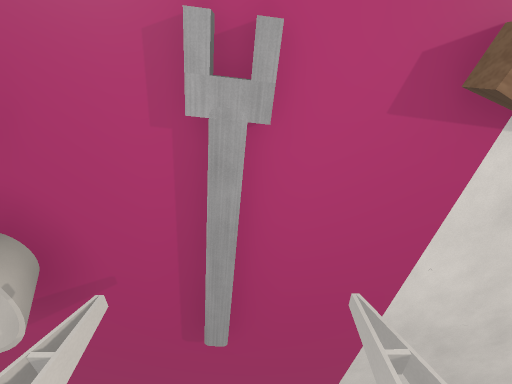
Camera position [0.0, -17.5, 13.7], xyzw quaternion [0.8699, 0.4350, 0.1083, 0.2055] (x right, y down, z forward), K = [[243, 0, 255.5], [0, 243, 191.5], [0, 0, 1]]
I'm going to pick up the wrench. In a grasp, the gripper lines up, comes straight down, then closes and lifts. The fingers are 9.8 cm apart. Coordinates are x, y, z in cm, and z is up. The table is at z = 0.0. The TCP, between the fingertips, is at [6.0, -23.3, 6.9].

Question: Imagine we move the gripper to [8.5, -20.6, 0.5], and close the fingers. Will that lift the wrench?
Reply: No.

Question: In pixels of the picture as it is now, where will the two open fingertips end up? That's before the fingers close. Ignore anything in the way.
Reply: [218, 218] and [370, 218]

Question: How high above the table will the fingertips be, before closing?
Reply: 0.5 cm

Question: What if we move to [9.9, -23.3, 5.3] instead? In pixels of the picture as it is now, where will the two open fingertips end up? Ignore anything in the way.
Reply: [184, 315] and [373, 314]

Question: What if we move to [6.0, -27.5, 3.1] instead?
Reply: [96, 274] and [263, 274]

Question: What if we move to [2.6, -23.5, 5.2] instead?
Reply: [58, 221] and [294, 221]
